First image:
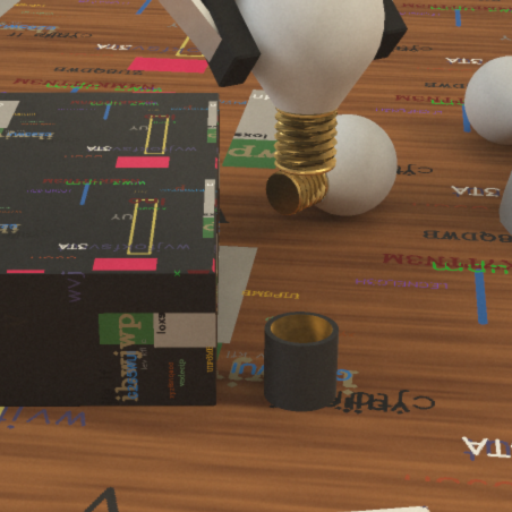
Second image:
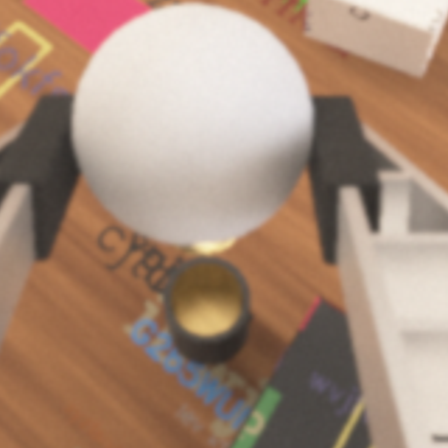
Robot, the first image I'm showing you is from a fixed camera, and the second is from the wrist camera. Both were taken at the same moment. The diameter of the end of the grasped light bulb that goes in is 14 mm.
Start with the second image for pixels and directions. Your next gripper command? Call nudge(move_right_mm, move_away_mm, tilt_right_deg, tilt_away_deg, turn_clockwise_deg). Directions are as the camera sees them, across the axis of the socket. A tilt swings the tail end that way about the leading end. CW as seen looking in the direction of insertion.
nudge(-0.2, 0.0, 0, 1, 0)
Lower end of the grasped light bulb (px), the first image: x=305, y=165
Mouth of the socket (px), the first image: x=301, y=328
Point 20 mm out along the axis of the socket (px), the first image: x=303, y=250
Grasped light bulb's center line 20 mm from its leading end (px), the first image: x=307, y=77
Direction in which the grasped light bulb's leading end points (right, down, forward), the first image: [0.00, 0.90, 0.44]
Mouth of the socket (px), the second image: x=206, y=297
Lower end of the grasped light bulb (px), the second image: x=201, y=217
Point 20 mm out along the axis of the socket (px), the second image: x=203, y=262
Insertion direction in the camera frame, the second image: [0.04, 0.54, 0.84]
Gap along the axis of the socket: 40.7 mm
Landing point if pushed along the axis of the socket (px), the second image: x=207, y=297
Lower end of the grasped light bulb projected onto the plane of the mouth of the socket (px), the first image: x=300, y=328

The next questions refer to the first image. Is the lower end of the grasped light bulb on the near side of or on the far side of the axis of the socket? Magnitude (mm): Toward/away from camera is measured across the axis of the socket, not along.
Near side, 0.2 mm

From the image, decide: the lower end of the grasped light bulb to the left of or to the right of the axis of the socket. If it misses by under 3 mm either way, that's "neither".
neither
